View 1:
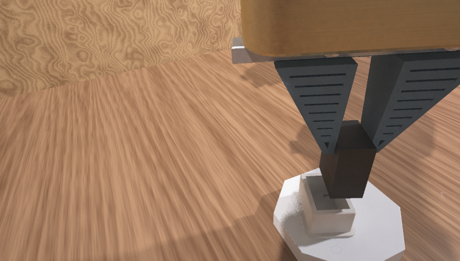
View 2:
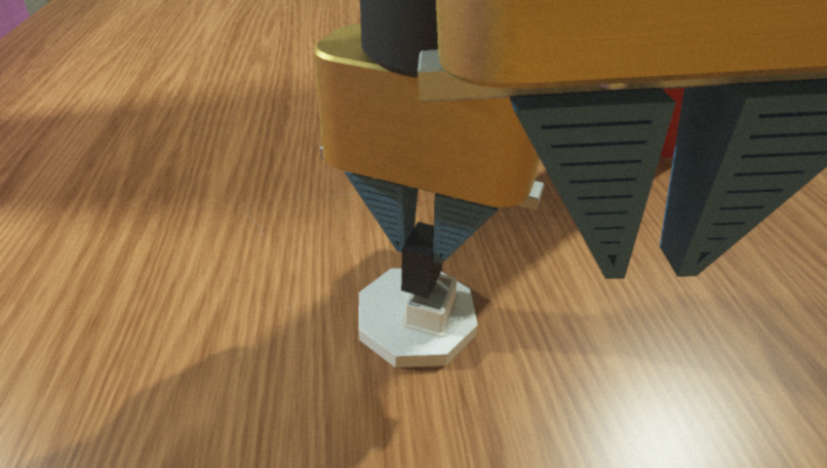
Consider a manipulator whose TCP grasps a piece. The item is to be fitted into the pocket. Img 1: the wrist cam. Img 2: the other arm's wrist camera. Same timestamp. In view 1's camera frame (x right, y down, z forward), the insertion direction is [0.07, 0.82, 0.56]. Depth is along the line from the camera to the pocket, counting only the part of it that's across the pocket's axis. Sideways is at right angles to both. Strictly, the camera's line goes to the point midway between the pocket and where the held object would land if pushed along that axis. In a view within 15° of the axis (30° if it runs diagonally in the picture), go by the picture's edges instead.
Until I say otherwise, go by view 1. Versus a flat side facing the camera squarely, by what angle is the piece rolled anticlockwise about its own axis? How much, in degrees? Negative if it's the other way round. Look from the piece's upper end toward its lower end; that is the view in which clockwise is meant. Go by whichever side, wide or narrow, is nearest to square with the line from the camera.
+24

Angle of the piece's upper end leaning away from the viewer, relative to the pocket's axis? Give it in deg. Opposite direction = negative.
0

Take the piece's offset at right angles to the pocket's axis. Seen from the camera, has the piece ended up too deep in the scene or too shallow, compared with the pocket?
Too deep

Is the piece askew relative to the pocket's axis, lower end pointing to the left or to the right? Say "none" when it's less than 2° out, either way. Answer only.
none
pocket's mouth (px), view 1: [326, 191]
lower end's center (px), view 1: [339, 181]
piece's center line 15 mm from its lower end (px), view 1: [344, 157]
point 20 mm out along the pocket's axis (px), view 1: [332, 160]
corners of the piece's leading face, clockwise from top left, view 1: [318, 166], [347, 166], [362, 198], [330, 198]
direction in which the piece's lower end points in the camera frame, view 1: [0.07, 0.82, 0.56]
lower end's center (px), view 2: [421, 280]
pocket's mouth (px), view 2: [432, 290]
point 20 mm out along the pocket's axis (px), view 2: [434, 261]
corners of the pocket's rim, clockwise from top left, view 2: [424, 272], [452, 279], [440, 310], [410, 302]
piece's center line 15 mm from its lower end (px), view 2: [423, 258]
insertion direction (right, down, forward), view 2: [-0.03, 0.77, 0.64]
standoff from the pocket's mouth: 5.9 mm
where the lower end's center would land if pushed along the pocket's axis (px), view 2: [421, 288]
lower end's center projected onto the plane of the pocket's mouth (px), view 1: [337, 189]
